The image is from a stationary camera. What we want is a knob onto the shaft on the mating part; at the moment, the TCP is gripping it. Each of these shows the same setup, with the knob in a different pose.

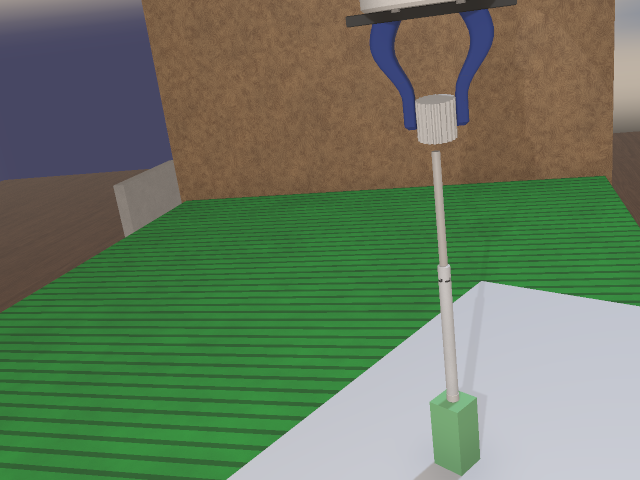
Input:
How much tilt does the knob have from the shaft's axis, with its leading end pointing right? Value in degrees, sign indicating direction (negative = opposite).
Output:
0
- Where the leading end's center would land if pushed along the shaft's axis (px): (438,151)
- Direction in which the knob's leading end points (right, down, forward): [0.14, 0.89, 0.43]

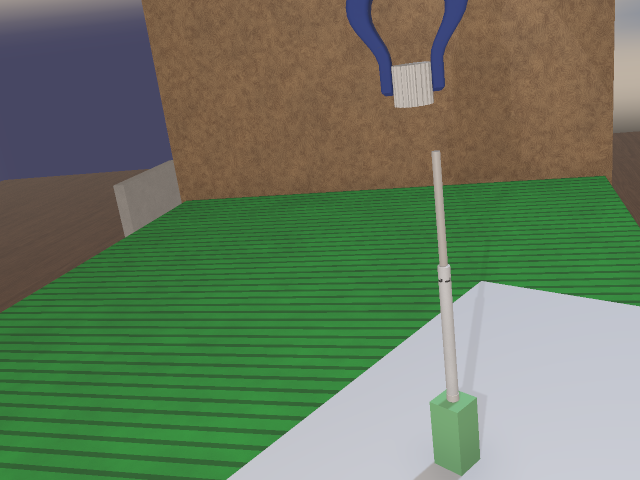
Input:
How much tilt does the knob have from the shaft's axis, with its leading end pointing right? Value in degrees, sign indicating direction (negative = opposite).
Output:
0
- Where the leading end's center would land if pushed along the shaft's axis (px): (417,151)
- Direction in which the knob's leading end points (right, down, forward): [0.12, 0.94, 0.30]

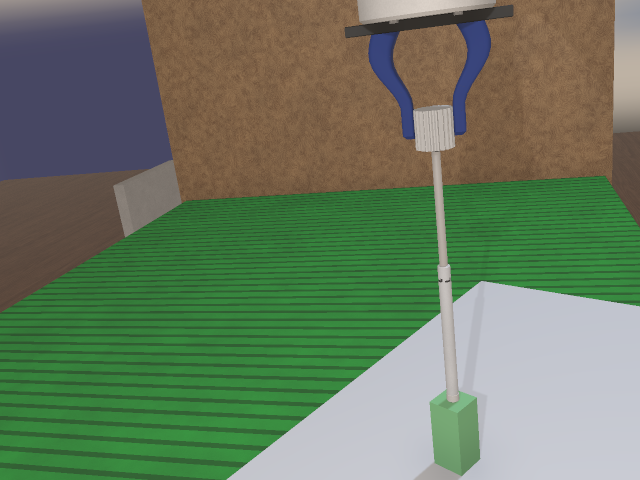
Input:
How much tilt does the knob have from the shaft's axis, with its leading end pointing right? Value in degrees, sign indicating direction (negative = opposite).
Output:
0
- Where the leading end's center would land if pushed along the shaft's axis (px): (435,151)
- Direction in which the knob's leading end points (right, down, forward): [0.12, 0.94, 0.30]

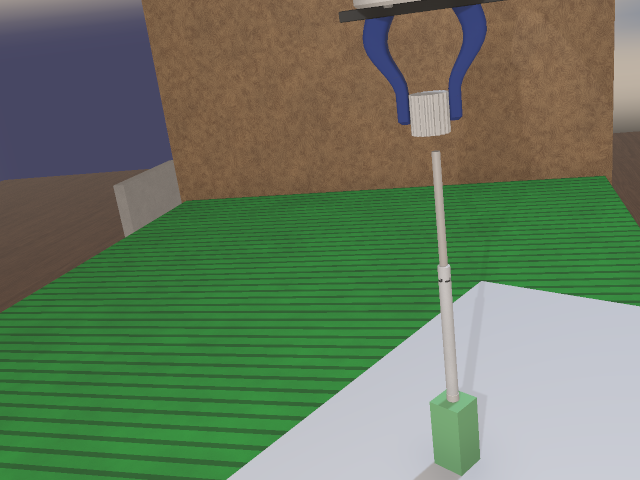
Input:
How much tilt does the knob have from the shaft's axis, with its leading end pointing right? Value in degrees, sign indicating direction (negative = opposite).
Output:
0
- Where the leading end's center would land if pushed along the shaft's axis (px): (432,151)
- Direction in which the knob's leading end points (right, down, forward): [0.12, 0.94, 0.30]

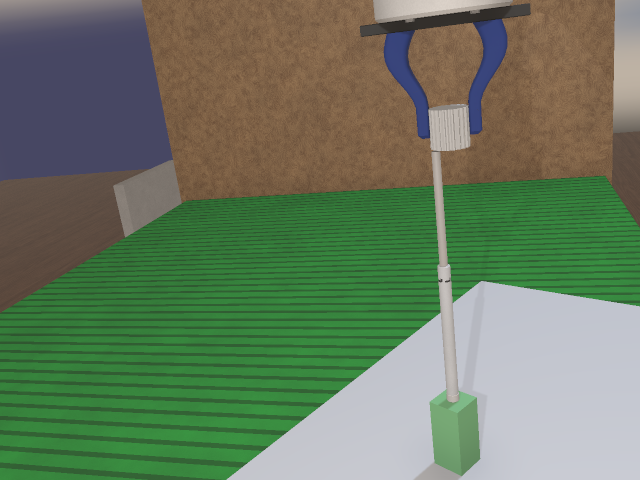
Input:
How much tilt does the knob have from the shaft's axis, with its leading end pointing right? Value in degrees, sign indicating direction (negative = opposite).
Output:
0
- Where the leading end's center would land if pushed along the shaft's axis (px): (450,149)
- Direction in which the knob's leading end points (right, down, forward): [0.12, 0.94, 0.30]

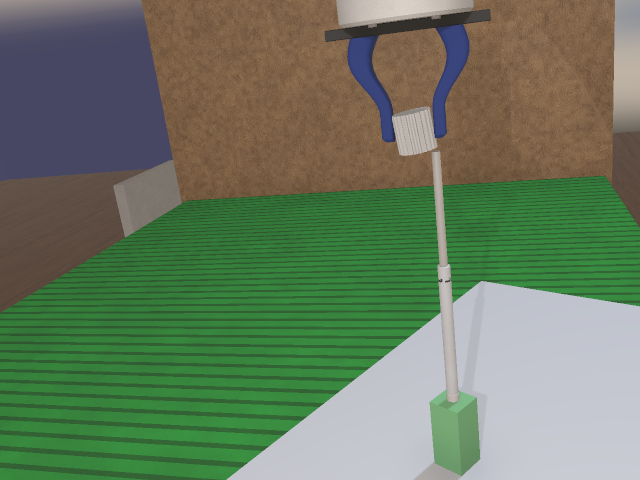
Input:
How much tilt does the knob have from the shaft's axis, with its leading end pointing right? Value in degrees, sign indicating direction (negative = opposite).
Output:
7
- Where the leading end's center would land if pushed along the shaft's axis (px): (418,152)
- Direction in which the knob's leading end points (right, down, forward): [0.24, 0.93, 0.28]

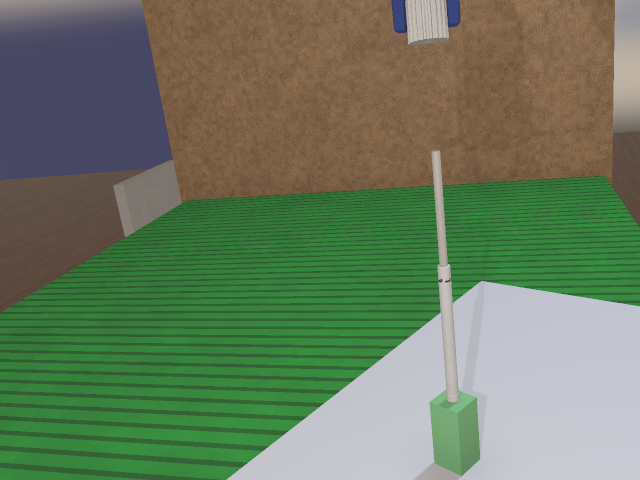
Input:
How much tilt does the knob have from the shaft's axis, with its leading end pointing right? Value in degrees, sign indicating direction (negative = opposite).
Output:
0
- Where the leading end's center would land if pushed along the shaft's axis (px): (436,150)
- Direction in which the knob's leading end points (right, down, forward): [0.10, 0.98, 0.15]

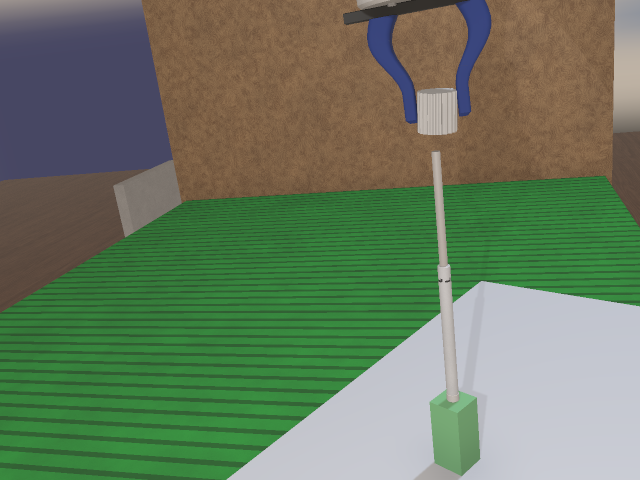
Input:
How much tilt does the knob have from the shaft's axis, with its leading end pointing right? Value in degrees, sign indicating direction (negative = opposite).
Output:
-3
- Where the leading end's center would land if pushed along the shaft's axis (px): (438,150)
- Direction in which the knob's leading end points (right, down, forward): [0.07, 0.93, 0.36]
